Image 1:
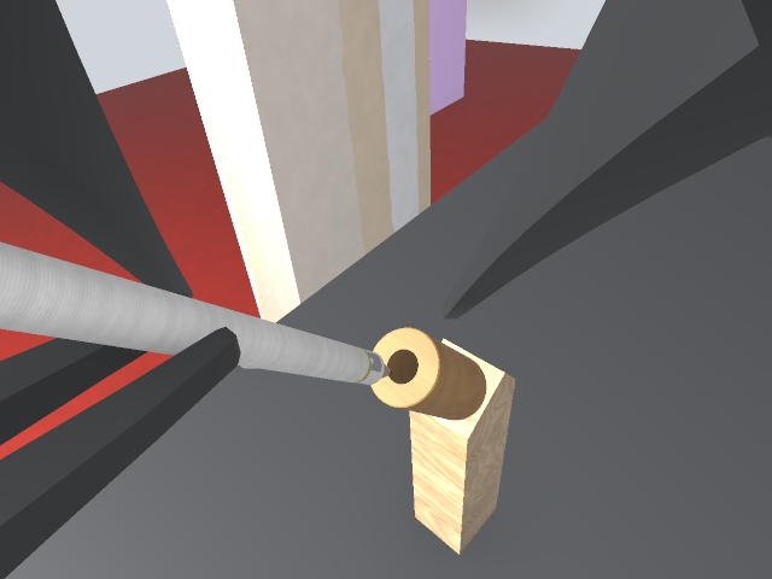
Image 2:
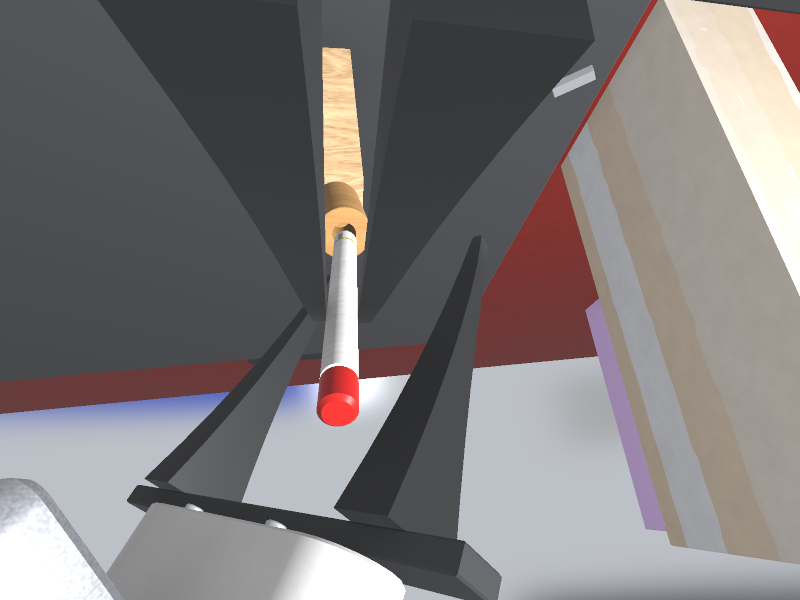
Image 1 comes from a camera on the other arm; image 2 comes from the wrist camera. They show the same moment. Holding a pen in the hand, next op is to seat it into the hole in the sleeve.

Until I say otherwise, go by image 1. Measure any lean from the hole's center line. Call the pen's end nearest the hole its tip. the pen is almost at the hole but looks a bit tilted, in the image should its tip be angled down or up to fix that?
its tip should be angled down.

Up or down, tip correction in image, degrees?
Down 2.7°

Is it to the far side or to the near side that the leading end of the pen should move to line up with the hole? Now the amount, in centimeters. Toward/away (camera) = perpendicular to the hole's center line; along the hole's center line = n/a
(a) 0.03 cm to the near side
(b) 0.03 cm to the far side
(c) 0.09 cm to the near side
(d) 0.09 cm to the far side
c

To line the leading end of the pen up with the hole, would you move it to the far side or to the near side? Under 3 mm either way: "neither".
neither

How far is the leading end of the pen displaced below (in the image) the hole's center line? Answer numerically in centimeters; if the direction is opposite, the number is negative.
0.28

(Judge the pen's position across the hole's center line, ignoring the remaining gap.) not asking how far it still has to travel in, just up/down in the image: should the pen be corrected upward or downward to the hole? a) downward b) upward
b

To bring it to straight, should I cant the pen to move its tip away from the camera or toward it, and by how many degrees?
Tip toward the camera, 5.8°

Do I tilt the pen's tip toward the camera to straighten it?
Yes.
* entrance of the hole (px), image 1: [402, 366]
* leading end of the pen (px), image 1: [391, 372]
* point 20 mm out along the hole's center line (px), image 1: [366, 352]
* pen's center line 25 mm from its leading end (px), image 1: [348, 363]
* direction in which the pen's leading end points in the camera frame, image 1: [0.42, 0.23, 0.88]
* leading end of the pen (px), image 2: [345, 230]
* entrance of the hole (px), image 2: [344, 234]
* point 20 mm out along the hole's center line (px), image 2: [348, 252]
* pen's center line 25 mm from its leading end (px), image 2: [344, 252]
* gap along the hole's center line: 0.31 cm
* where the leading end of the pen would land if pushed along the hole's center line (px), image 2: [345, 227]
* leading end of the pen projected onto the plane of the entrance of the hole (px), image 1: [396, 374]
